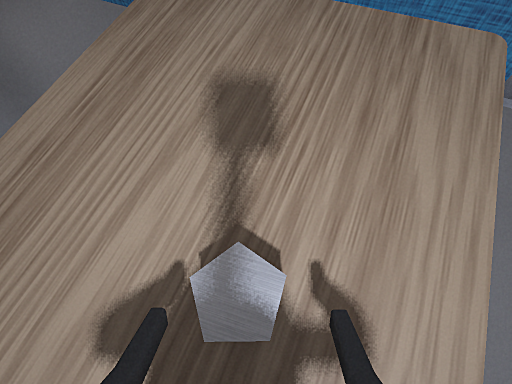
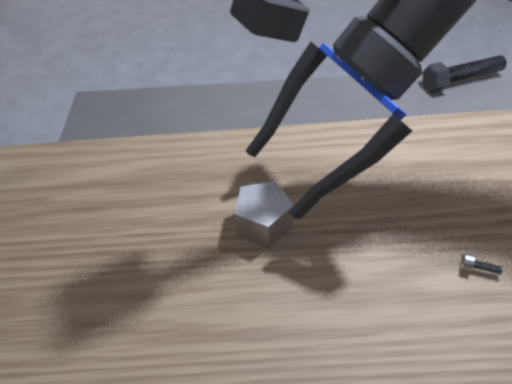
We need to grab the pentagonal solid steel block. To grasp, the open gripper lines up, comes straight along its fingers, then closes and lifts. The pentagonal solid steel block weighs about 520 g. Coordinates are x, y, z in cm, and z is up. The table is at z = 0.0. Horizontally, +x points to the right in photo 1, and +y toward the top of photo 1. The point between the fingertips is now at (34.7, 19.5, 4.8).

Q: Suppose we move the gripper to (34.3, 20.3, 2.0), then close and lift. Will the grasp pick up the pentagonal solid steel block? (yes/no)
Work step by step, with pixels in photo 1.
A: Open fingertips: (178, 303) and (312, 304)
Their height above the table: 2.0 cm
Way in: clear.
The fingers overlap it by 2.3 cm from their tips.
Width at the pads: 4.6 cm
Once gripped, the pads press on it about 20° from head-on.
Weight: about 520 g
Center of mass: (240, 295)
The pads can hold that.
Answer: yes

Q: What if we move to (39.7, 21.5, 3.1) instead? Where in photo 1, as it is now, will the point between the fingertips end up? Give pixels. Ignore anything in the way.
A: (340, 278)

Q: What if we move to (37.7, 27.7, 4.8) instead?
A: (299, 168)

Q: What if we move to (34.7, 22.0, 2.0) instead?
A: (251, 272)

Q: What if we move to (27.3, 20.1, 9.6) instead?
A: (20, 297)

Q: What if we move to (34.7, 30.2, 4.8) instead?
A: (249, 135)

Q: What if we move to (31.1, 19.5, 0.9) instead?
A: (194, 318)

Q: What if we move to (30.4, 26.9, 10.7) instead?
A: (134, 114)
